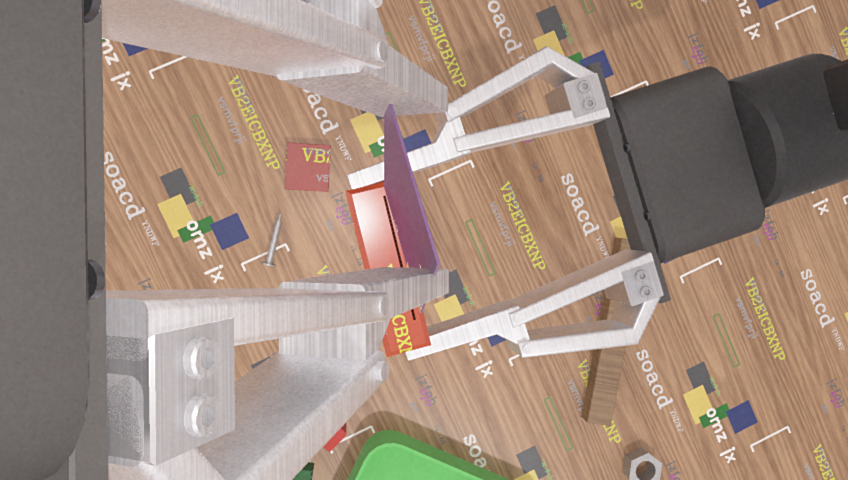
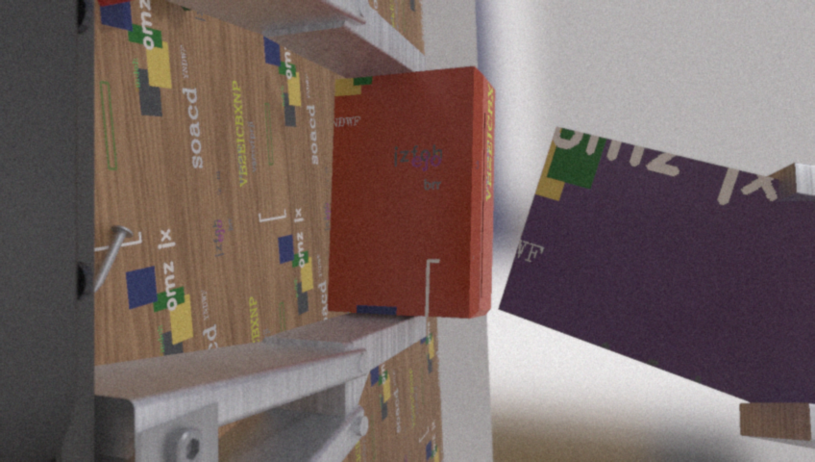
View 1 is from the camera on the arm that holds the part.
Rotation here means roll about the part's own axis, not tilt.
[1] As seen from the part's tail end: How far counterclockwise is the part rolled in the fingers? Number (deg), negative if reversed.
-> 15
